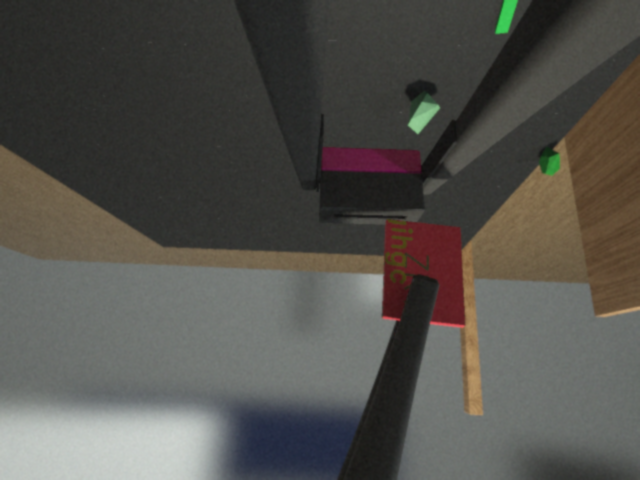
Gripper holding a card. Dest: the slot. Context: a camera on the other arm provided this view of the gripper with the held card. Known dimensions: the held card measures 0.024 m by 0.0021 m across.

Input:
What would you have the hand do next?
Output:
Swing the card's rear end 4.2° right and 5.8° to the far side, pivoting on its leading end. Shift the card 17.2 mm left and 3.6 mm to the far side. Then guide it straight in.

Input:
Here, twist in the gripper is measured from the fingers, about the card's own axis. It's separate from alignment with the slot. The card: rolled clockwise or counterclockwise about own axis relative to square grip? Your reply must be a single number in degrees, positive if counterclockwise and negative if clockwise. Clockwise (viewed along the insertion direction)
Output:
-7.4
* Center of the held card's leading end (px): (422,224)
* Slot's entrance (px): (369,217)
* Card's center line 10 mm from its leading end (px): (422,252)
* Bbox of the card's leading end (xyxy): [385, 218, 460, 229]
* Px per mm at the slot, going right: 2.9
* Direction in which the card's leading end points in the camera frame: [0.10, -0.91, 0.40]
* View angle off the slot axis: 66.8°
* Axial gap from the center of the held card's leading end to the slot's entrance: 5.3 mm
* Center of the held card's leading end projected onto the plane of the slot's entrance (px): (421,209)
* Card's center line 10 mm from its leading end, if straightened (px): (425,253)
